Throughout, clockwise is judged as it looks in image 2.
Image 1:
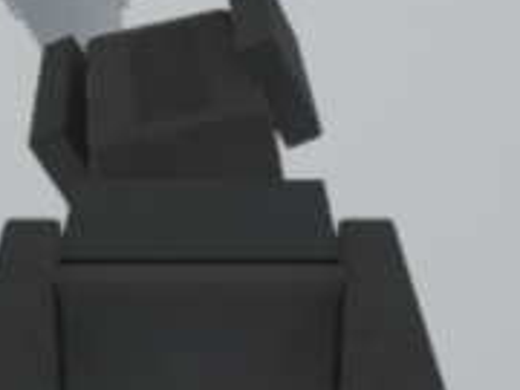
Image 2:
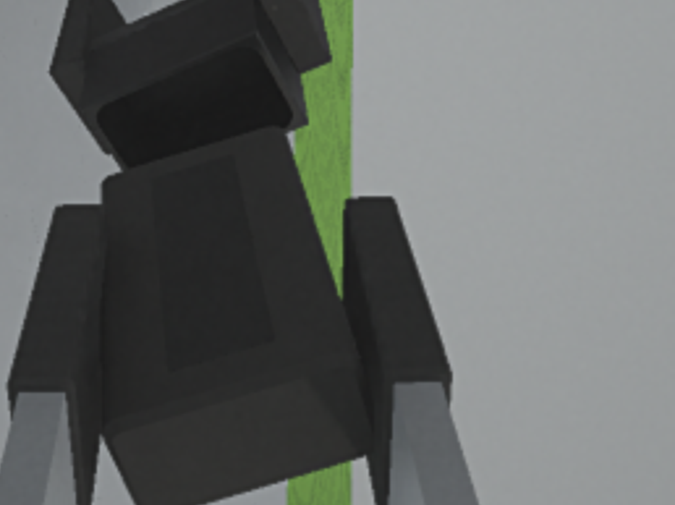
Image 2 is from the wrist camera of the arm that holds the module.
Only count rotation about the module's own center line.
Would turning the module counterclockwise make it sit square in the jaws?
no

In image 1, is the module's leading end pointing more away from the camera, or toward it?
toward
